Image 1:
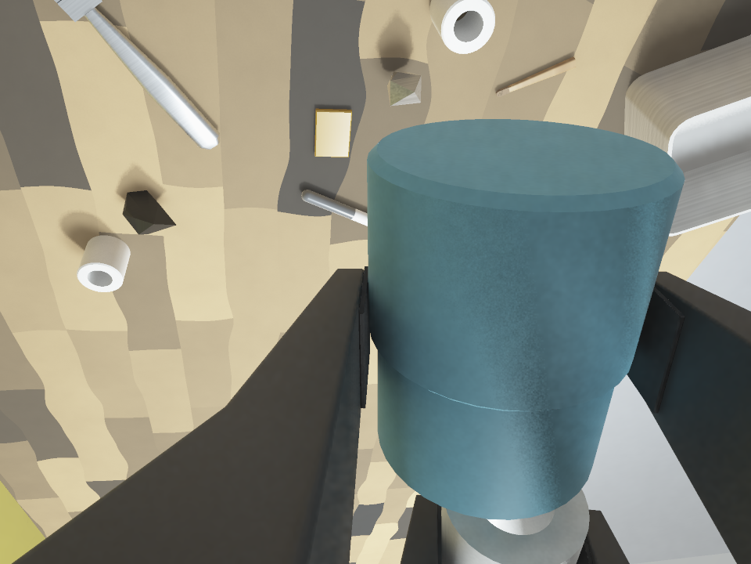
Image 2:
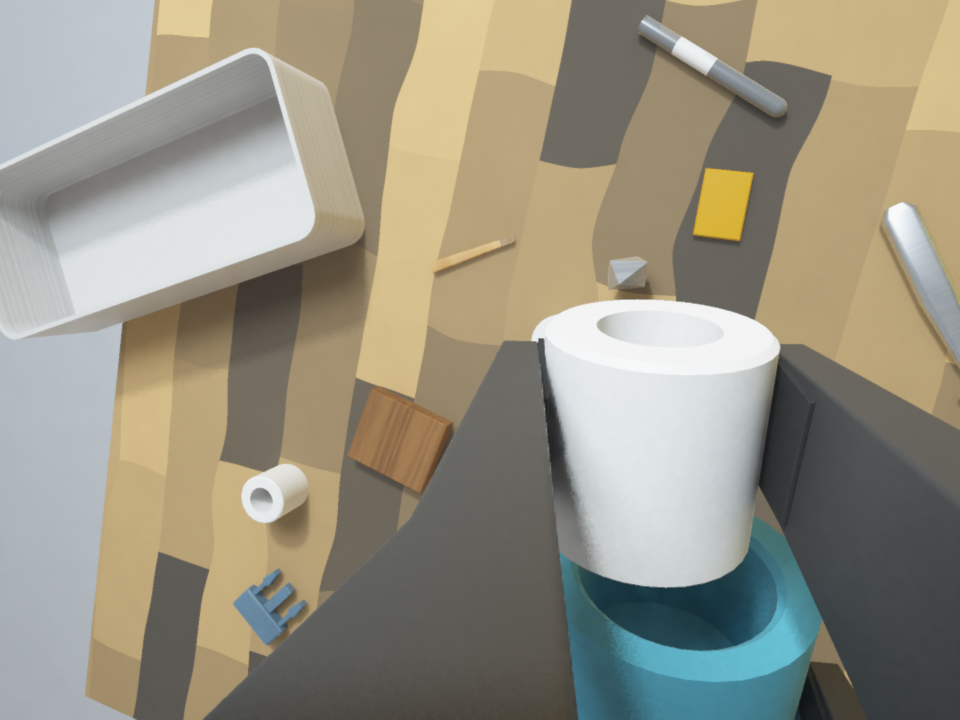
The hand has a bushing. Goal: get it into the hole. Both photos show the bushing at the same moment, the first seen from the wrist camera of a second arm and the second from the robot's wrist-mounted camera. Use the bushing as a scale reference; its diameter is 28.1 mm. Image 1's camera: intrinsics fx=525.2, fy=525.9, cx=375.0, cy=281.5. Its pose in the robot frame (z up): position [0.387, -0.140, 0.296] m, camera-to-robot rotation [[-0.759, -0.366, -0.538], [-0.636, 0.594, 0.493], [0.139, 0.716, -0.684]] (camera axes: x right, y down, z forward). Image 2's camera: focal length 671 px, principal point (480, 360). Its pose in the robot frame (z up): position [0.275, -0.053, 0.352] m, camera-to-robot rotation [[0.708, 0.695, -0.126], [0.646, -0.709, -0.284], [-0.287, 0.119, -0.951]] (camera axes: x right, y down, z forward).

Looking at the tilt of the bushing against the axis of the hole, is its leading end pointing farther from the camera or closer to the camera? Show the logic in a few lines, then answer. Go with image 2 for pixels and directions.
Leading end at (641, 520)
20 mm back along its center line: (653, 386)
If it were straight, that would be at (656, 392)
The difference has a component of 6.1 px farther from the camera
At about 3.58 px/mm, that's 6.1 / 3.58 = 1.7 mm
Its tail end leans asin(1.7 / 20) = 5° that way, so its leading end points closer to the camera
So: Closer
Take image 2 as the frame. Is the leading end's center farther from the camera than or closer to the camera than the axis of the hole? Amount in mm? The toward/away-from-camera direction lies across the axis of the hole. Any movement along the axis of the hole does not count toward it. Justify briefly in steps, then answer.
Image 2: leading end at (641, 520), hole at (675, 566)
Image 1: leading end at (514, 498), hole at (482, 428)
Let g be the gap along the axis, d the offset away from image 2's camera, and s the offset to the right in image 2
s ≈ -5.5 mm
In image 2 it looks 5.1 mm out along the axis: 0.76 g + 0.65 d + 0.02 s = 5.1
In image 1 it looks 12.1 mm out along the axis: 0.73 g - 0.62 d + 0.28 s = 12.1
Solving: g = 12.8 mm, d = -6.9 mm
So: Closer, 6.9 mm
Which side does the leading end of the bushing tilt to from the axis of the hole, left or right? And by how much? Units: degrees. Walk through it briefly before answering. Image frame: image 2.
Leading end at (641, 520)
20 mm back along its center line: (653, 386)
If it were straight, that would be at (656, 392)
The difference has a component of 4.1 px left
At about 8.12 px/mm, that's 4.1 / 8.12 = 0.5 mm
Its tail end leans asin(0.5 / 20) = 1° that way, so its leading end points right
So: Right, 1°
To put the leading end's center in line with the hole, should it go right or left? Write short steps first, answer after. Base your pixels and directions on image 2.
Leading end at (641, 520), hole at (675, 566)
Gap along the axis ≈ 12.8 mm
Pushed straight in, it lands at (633, 590)
Its miss has a component of 38.5 px left
Scale that way ≈ 6.98 px/mm
Offset = 38.5 / 6.98 = 5.5 mm
So: Right
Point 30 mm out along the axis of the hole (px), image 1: (469, 528)
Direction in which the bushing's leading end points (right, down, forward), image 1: [-0.01, -0.83, -0.56]
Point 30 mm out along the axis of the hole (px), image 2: (700, 394)
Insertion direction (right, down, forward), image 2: [0.01, 0.90, 0.43]
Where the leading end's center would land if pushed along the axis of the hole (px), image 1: (523, 451)
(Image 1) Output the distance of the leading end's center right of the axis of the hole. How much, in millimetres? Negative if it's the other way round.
8.1
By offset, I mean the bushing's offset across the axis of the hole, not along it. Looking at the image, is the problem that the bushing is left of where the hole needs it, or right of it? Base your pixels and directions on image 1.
It's right of it.
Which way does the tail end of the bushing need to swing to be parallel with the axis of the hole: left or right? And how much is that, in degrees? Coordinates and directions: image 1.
Right, 1°
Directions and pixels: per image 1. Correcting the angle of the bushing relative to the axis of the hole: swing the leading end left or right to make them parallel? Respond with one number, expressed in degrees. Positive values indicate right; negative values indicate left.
-1
